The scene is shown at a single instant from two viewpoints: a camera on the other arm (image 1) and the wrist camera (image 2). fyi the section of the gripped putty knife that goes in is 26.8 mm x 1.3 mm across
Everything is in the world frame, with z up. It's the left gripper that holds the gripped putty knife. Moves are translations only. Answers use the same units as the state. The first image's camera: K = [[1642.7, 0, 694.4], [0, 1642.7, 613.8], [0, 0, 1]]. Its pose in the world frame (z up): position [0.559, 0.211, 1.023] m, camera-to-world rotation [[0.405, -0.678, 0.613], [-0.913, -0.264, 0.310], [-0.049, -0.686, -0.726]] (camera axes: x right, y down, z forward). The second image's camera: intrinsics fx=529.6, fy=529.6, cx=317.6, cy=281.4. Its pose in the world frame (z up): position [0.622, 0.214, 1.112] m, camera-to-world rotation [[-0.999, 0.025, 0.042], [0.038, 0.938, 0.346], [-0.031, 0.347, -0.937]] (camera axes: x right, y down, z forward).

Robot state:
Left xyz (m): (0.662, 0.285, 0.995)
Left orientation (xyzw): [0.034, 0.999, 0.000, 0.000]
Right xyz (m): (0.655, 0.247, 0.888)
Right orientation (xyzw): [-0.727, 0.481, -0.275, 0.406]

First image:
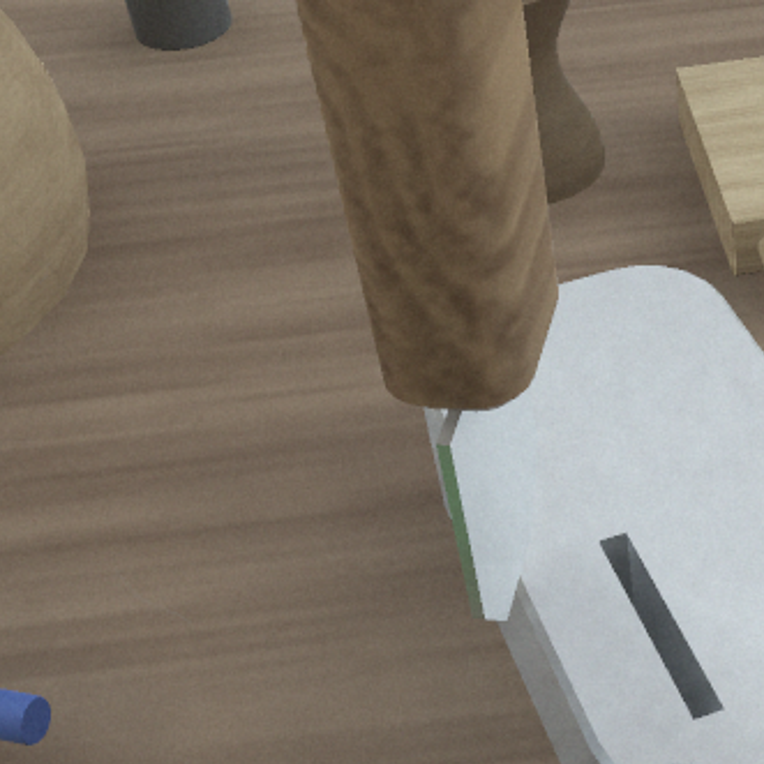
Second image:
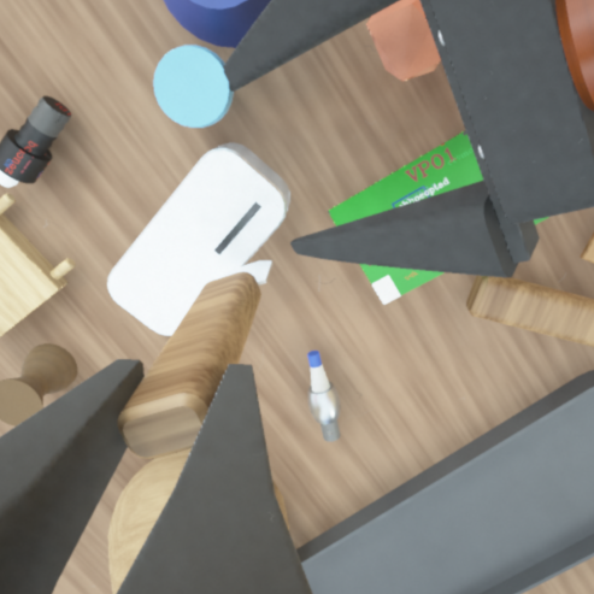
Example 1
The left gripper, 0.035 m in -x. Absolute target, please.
(0.627, 0.285, 0.995)
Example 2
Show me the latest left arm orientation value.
[0.034, 0.999, 0.000, 0.000]
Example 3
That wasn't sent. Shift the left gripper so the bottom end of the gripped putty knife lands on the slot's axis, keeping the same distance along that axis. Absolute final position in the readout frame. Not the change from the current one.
(0.664, 0.269, 0.995)
